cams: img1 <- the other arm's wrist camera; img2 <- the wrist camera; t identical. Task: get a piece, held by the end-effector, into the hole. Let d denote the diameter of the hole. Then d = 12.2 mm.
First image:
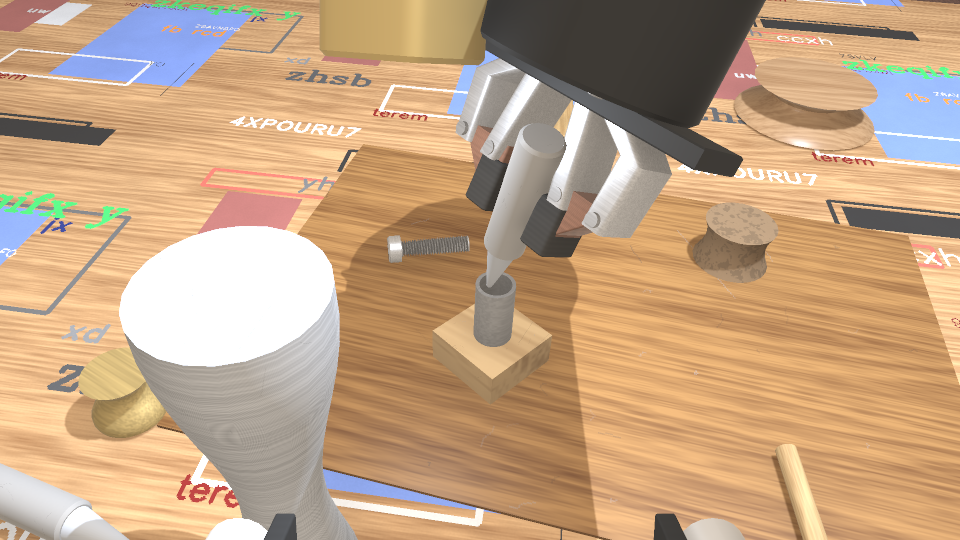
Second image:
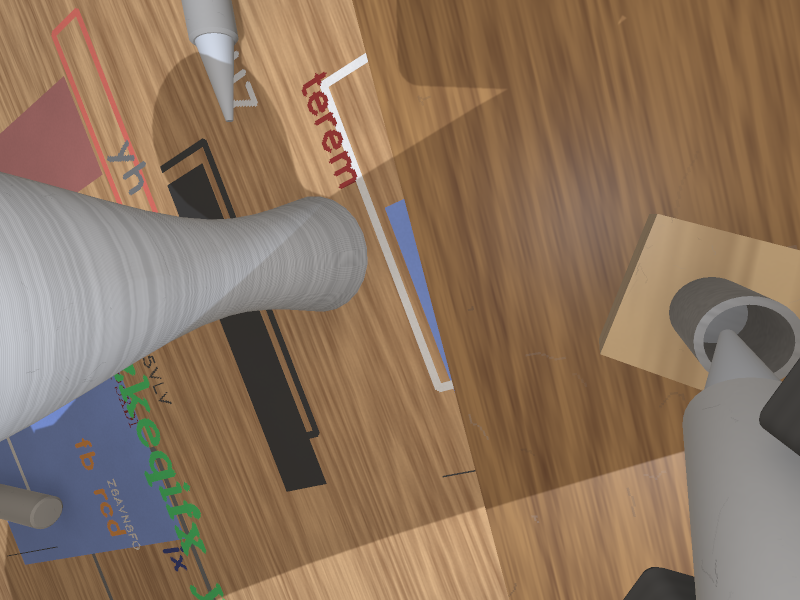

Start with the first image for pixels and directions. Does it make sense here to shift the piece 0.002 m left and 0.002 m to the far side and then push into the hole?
Not yet. That move goes the wrong way. Tilt the piece's back end 10 degrees left and 11 degrees to the far side, pivoting on its tip. Move the piece 0.002 m right and 0.002 m to the far side. Then guide it straight in.
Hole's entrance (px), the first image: (495, 284)
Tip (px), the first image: (489, 285)
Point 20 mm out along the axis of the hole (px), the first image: (498, 242)
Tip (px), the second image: (727, 335)
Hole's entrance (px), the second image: (747, 342)
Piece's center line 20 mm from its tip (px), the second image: (747, 408)
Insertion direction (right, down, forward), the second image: [0.37, -0.16, 0.91]
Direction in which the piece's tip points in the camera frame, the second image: [0.44, -0.39, 0.81]
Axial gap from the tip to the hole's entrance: 0.002 m
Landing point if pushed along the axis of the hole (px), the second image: (725, 333)
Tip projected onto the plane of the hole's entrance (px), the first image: (489, 288)
